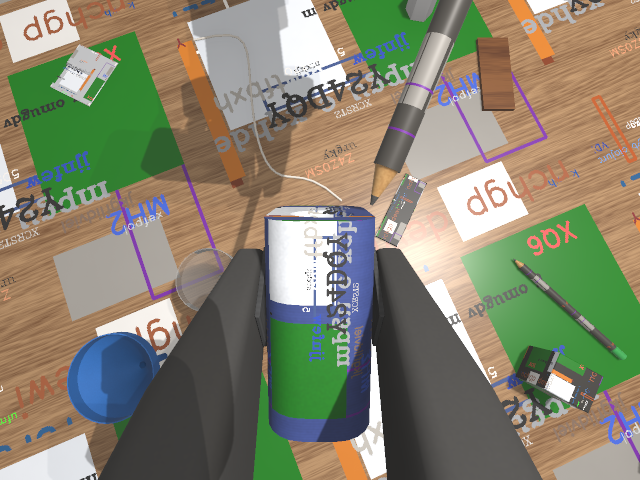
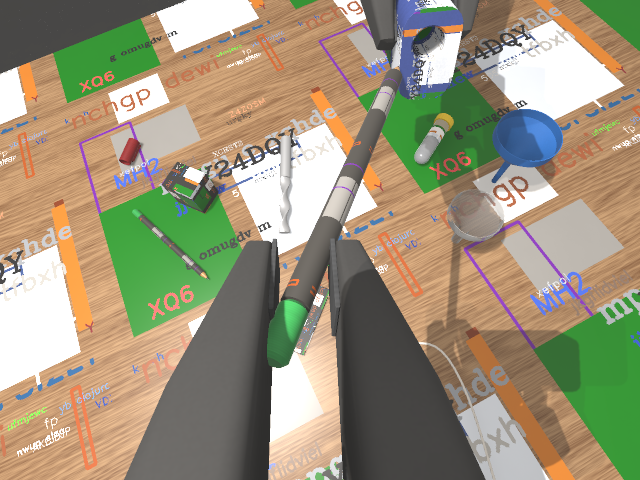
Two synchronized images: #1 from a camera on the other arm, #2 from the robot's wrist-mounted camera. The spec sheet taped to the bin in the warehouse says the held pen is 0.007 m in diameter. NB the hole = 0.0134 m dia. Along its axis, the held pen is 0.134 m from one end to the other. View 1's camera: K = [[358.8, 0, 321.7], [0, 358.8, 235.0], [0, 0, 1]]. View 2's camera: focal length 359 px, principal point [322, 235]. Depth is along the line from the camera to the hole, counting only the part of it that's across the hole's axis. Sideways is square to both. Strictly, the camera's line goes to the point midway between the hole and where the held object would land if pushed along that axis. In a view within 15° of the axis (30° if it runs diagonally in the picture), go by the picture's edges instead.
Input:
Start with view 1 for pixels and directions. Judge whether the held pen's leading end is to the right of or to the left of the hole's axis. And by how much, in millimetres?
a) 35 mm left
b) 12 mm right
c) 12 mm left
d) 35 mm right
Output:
b
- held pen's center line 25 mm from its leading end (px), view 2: [385, 95]
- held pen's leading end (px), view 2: [398, 66]
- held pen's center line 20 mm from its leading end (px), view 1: [403, 128]
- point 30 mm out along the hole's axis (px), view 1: [322, 77]
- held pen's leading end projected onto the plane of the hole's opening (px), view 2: [397, 65]
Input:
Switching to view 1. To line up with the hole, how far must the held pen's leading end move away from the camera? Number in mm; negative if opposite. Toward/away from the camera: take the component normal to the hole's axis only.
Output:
-8
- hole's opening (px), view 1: [322, 213]
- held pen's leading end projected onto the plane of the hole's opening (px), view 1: [371, 210]
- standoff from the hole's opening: 1 mm
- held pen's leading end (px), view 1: [371, 205]
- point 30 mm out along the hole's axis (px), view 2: [448, 79]
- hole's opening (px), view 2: [429, 44]
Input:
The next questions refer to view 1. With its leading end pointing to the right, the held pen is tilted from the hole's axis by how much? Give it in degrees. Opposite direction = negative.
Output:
-21
